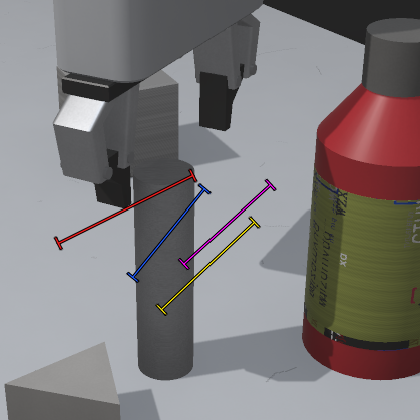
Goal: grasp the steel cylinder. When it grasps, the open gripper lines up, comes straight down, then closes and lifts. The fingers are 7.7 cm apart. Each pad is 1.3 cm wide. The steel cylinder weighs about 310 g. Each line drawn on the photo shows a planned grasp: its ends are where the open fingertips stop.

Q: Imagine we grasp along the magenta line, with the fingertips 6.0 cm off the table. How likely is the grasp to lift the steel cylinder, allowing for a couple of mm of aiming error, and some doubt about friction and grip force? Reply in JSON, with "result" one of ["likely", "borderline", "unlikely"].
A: {"result": "unlikely"}
